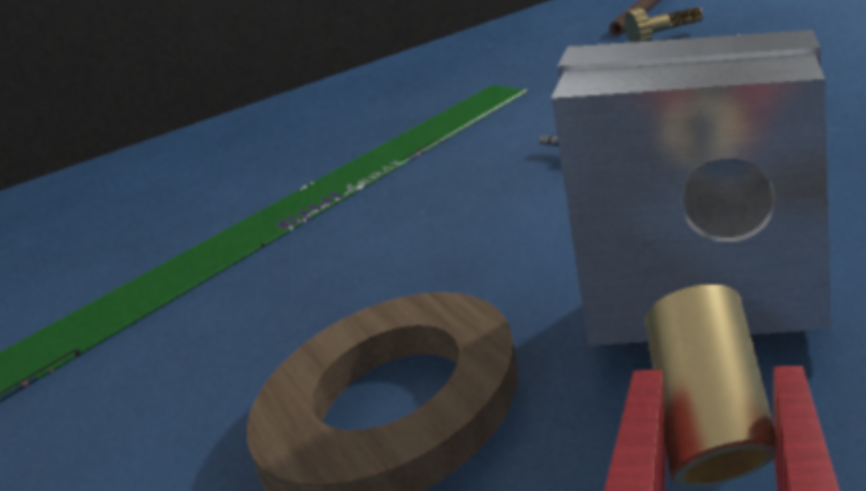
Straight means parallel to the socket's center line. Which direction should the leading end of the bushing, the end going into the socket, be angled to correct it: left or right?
right
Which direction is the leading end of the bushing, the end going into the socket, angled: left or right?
left
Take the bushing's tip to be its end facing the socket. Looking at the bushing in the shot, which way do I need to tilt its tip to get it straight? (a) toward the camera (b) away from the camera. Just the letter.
b
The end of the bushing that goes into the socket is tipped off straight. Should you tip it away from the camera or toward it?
away
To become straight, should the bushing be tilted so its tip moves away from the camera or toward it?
It should be tilted so its tip moves away from the camera.
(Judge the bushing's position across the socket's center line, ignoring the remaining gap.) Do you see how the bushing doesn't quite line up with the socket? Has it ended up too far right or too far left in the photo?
It's ended up too far left.
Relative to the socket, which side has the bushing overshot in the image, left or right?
Left
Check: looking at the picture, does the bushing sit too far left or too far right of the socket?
Too far left
